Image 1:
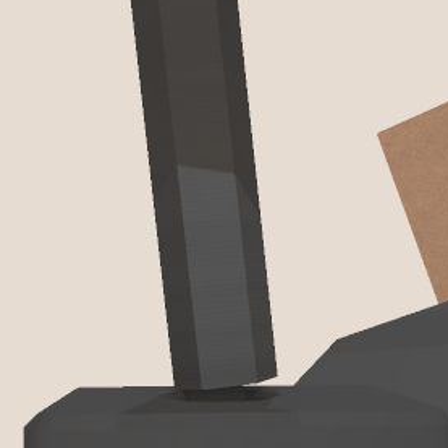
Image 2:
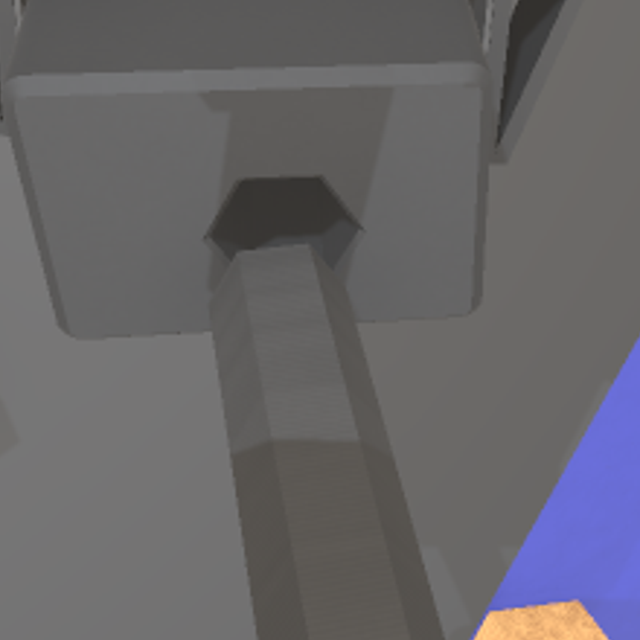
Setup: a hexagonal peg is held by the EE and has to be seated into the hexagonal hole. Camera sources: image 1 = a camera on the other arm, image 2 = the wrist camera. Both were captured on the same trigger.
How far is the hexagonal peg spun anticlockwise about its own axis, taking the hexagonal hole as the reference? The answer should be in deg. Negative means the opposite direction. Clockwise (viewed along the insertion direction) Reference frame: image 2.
0
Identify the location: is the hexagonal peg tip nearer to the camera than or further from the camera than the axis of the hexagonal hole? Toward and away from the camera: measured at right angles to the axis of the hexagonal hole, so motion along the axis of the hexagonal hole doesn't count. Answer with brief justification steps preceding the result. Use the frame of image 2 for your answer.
Image 2: tip at (277, 295), hexagonal hole at (285, 236)
Image 1: tip at (226, 382), hexagonal hole at (220, 394)
Let g be the gap along the axis, d the offset away from image 2's camera, and s the offset to the right in image 2
s ≈ -0.9 mm
In image 2 it looks 5.6 mm out along the axis: 0.58 g + 0.81 d + 0.01 s = 5.6
In image 1 it looks 1.6 mm out along the axis: 0.99 g + 0.11 d = 1.6
Solving: g = 0.9 mm, d = 6.3 mm
So: further
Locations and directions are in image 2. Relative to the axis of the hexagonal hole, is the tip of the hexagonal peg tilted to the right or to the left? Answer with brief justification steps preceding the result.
Tip at (277, 295)
30 mm back along its center line: (328, 529)
If it were straight, that would be at (285, 534)
The difference has a component of 42.4 px to the right
At about 12.87 px/mm, that's 42.4 / 12.87 = 3.3 mm
Its tail end leans asin(3.3 / 30) = 6° that way, so its tip points to the left
So: left
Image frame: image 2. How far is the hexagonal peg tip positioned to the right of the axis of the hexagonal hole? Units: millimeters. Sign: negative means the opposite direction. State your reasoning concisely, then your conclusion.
Tip at (277, 295), hexagonal hole at (285, 236)
Gap along the axis ≈ 0.9 mm
Pushed straight in, it lands at (277, 289)
Its miss has a component of 9.6 px to the left
Scale that way ≈ 10.65 px/mm
Offset = 9.6 / 10.65 = 0.9 mm
So: -0.9
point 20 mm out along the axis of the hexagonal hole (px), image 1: (220, 223)
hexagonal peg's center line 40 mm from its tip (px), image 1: (191, 63)
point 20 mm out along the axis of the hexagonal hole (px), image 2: (291, 380)
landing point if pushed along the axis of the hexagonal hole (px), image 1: (226, 389)
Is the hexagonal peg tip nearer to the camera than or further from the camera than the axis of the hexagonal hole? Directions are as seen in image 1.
further
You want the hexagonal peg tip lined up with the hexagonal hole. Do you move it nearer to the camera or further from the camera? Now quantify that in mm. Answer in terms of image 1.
nearer, 6.3 mm
